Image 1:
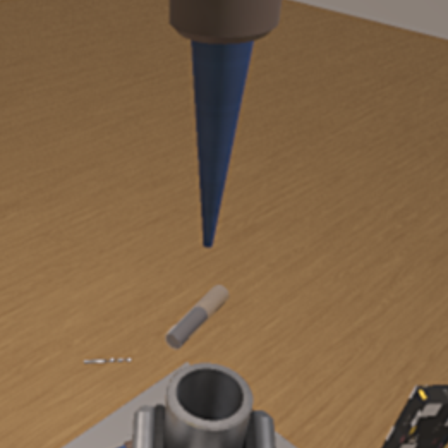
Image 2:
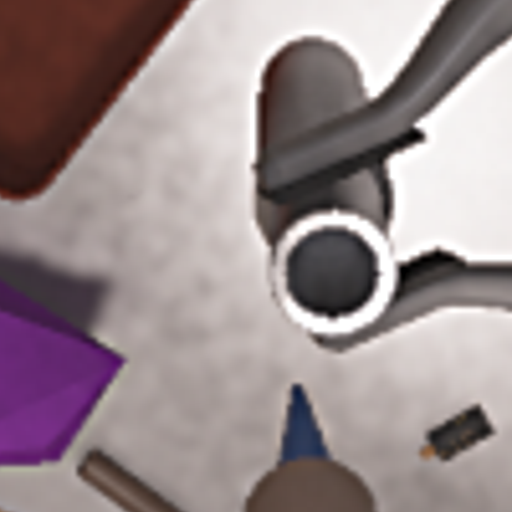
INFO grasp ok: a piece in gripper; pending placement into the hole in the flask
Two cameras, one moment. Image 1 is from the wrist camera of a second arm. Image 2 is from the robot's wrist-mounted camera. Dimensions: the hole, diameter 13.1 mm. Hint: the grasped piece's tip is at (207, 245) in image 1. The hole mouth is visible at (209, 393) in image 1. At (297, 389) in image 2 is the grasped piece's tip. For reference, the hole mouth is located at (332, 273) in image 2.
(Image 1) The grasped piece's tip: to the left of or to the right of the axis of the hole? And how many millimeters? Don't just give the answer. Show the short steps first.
Leading end at (207, 245), hole at (209, 393)
Gap along the axis ≈ 30.0 mm
Pushed straight in, it lands at (193, 368)
Its miss has a component of 19.3 px left
Scale that way ≈ 5.1 px/mm
Offset = 19.3 / 5.1 = 3.8 mm
Answer: left, 3.8 mm
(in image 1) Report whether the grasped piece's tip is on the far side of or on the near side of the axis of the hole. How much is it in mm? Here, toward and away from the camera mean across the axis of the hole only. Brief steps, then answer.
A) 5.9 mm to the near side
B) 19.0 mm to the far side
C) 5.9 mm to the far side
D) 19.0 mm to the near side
Image 1: leading end at (207, 245), hole at (209, 393)
Image 2: leading end at (297, 389), hole at (332, 273)
Let g be the gap along the axis, d the offset away from image 1's camera, and s the offset to the right in image 1
s ≈ -3.8 mm
In image 1 it looks 23.8 mm out along the axis: 0.65 g + 0.76 d + 0.02 s = 23.8
In image 2 it looks -5.6 mm across the axis (right is positive): -1.0 d - 0.07 s = -5.6
Solving: g = 29.9 mm, d = 5.9 mm
Answer: C
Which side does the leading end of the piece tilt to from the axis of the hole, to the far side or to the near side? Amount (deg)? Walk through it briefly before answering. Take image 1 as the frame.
If it were straight, the piece would be seen about 56° from end-on
It's seen about 55° from end-on
Its tail end leans 56 - 55 = 1° to the near side, so its leading end points to the far side
Answer: far side, 1°
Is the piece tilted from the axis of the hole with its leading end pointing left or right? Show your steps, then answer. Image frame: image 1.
Leading end at (207, 245)
30 mm back along its center line: (221, 48)
If it were straight, that would be at (230, 47)
The difference has a component of 9.1 px left
At about 7.97 px/mm, that's 9.1 / 7.97 = 1.1 mm
Its tail end leans asin(1.1 / 30) = 2° that way, so its leading end points right
Answer: right
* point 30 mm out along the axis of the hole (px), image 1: (228, 269)
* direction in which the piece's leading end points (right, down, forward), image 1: [0.02, 0.72, 0.69]
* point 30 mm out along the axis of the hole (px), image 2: (341, 349)
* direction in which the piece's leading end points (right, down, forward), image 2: [0.01, -0.48, 0.88]
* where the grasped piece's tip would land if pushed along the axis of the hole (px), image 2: (294, 309)
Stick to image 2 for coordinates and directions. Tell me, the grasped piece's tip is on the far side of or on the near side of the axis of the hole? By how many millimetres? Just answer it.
far side, 4.4 mm
